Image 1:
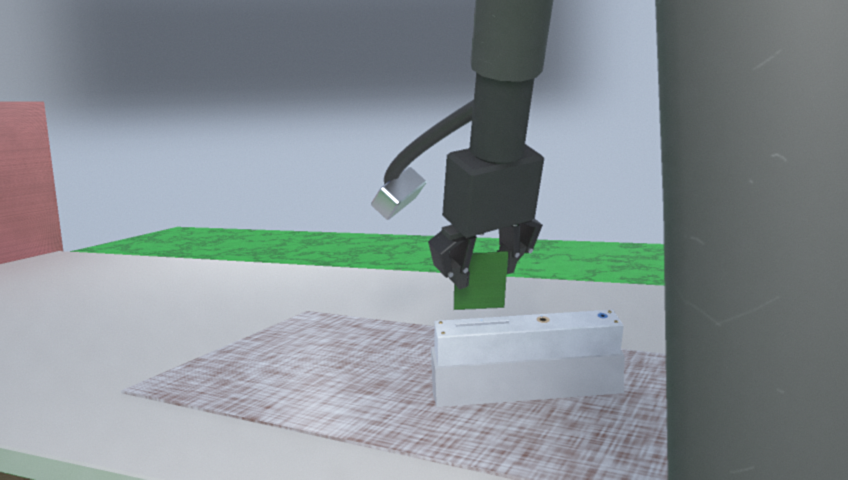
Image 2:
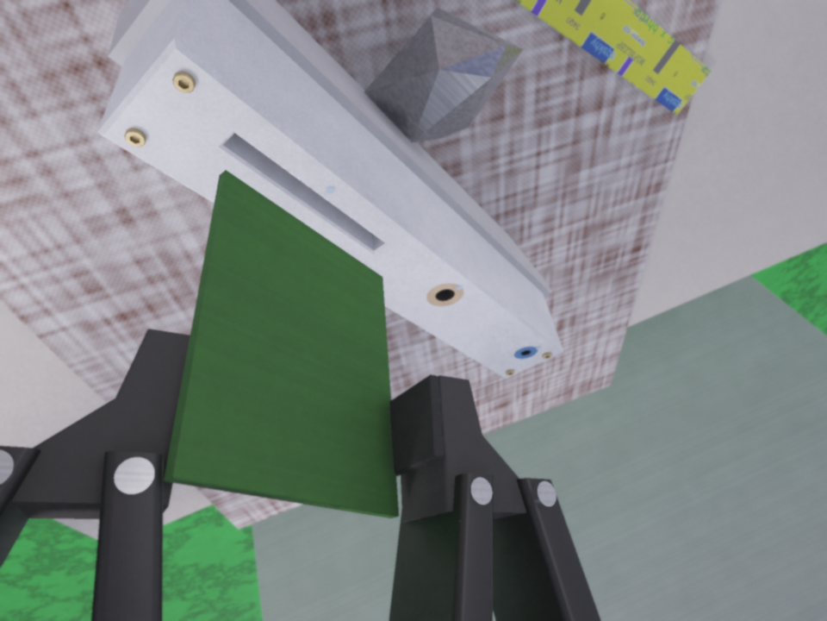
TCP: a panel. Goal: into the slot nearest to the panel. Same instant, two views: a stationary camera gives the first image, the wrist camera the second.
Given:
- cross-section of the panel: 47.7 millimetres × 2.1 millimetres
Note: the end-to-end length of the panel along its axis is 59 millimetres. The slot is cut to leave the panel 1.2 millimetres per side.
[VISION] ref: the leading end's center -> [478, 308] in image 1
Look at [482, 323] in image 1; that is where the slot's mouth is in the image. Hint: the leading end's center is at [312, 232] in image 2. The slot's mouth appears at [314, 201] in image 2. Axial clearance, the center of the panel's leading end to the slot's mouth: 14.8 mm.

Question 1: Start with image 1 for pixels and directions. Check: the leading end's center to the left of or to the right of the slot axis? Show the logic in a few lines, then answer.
Leading end at [478, 308], slot at [482, 323]
Gap along the axis ≈ 14.8 mm
Pushed straight in, it lands at [478, 322]
Its miss has a component of 3.9 px left
Scale that way ≈ 1.07 px/mm
Offset = 3.9 / 1.07 = 3.6 mm
Final answer: left
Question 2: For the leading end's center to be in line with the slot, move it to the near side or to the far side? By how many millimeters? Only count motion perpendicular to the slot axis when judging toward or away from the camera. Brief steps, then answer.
Image 1: leading end at [478, 308], slot at [482, 323]
Image 2: leading end at [312, 232], slot at [314, 201]
Let g be the gap along the axis, d the offset away from image 1's camera, and s the offset to the right in image 1
s ≈ -3.6 mm
In image 1 it looks 13.6 mm out along the axis: 0.85 g + 0.53 d = 13.6
In image 2 it looks 6.8 mm out along the axis: 0.67 g - 0.44 d + 0.6 s = 6.8
Solving: g = 14.7 mm, d = 2.1 mm
Final answer: near side, 2.1 mm
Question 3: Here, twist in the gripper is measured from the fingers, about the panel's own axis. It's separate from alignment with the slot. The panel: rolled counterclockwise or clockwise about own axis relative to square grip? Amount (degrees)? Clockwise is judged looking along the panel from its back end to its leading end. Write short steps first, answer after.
Across its leading end, its midline runs from [453, 309] to [504, 307]
Square in the fingers, that would run from [457, 315] to [500, 301]
So it's rolled about 25° clockwise
Final answer: clockwise, 25°
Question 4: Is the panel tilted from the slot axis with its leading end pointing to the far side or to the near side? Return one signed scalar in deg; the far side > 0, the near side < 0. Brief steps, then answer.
If it were straight, the panel would be seen about 60° from end-on
It's seen about 56° from end-on
Its back end leans 60 - 56 = 4° to the near side, so its leading end points to the far side
Final answer: 4
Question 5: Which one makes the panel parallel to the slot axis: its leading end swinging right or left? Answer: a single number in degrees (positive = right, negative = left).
1
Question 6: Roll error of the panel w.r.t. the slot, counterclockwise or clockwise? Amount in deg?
clockwise, 1°
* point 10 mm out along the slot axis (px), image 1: [482, 314]
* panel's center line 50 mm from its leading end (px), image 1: [481, 262]
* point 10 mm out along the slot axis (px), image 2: [315, 230]
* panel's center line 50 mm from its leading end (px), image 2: [306, 446]
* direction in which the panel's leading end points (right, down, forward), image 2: [-0.09, -0.83, 0.55]
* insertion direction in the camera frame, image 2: [-0.13, -0.80, 0.58]
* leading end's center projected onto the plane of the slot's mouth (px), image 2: [311, 189]
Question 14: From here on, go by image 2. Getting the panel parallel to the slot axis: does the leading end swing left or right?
left
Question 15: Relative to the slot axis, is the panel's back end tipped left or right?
left
